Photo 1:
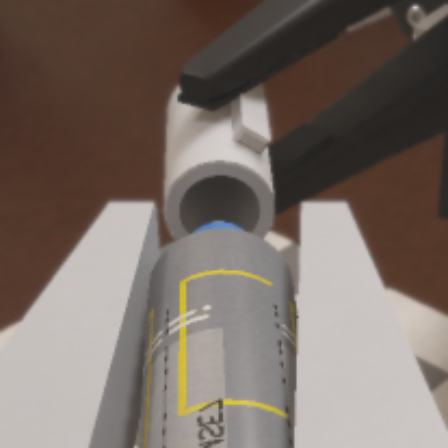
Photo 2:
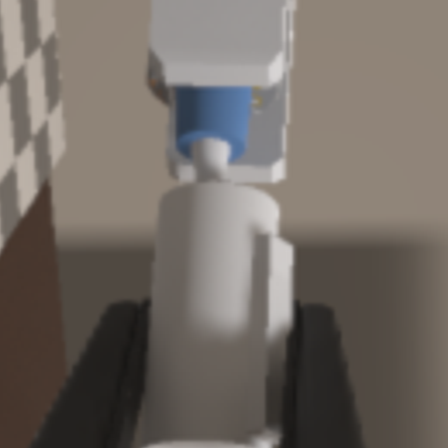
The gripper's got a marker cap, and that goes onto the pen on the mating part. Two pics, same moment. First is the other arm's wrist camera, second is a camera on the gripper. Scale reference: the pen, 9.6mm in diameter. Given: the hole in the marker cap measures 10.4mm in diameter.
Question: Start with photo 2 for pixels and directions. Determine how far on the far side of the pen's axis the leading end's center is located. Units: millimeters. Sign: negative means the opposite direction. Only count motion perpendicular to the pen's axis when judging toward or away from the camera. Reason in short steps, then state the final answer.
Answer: Photo 2: leading end at (218, 205), pen at (208, 188)
Photo 1: leading end at (219, 211), pen at (218, 230)
Let g be the gap along the axis, d the offset away from photo 2's camera, and s the offset to the right in photo 2
s ≈ 1.4 mm
In photo 2 it looks 2.0 mm out along the axis: 0.9 g + 0.43 d = 2.0
In photo 1 it looks 0.3 mm across the axis (right is positive): -1.0 d - 0.08 s = 0.3
Solving: g = 2.4 mm, d = -0.4 mm
Answer: -0.4
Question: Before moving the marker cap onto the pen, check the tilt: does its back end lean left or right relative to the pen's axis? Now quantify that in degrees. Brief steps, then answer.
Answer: Leading end at (218, 205)
20 mm back along its center line: (210, 365)
If it were straight, that would be at (210, 365)
The difference has a component of 0.0 px right
At about 8.84 px/mm, that's 0.0 / 8.84 = 0.0 mm
Its back end leans asin(0.0 / 20) = 0° that way
Answer: 0 degrees
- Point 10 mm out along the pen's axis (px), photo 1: (217, 194)
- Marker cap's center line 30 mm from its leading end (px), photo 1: (215, 116)
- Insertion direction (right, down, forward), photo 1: [0.10, 0.47, -0.88]
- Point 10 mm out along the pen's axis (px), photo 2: (203, 264)
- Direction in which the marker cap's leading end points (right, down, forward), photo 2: [0.01, -0.91, 0.41]
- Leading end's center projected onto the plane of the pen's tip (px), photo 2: (219, 187)
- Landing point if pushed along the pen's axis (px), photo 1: (220, 220)
